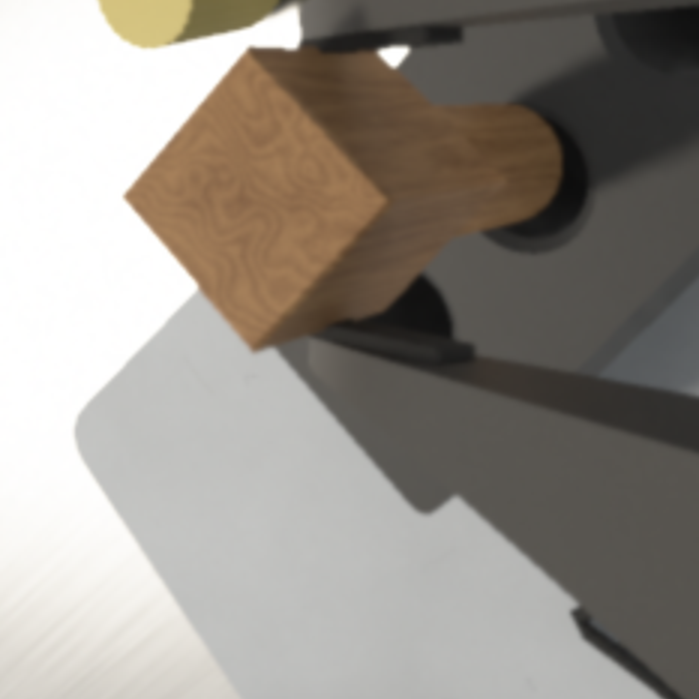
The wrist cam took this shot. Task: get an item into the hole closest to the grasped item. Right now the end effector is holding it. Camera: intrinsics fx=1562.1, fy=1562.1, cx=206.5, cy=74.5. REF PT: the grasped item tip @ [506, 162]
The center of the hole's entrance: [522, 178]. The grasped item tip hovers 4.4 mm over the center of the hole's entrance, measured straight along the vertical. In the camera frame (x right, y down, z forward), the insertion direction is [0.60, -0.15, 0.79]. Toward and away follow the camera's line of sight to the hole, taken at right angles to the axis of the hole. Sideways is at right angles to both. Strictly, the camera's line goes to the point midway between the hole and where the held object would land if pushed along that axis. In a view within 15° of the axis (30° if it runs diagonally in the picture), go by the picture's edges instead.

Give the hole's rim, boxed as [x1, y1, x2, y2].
[464, 115, 583, 241]
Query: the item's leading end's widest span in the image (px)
92 px
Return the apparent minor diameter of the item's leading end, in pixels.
88 px
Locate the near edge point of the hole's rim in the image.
[576, 154]
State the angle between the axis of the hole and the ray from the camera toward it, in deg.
28°
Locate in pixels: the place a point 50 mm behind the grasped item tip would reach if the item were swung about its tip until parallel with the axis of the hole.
[332, 236]
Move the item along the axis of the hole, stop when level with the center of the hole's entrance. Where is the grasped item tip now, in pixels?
[519, 156]
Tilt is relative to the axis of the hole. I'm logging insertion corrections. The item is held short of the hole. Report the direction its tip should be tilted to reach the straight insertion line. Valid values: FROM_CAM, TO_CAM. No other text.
TO_CAM
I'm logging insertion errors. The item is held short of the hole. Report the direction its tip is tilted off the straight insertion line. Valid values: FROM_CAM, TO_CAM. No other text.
FROM_CAM
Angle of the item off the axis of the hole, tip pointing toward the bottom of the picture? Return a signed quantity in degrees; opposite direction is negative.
4
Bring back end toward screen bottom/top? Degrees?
Toward screen bottom, 4°
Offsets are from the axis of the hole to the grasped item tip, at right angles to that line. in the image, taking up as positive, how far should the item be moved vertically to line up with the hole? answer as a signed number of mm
-3.2 mm
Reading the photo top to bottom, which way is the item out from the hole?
Toward the top
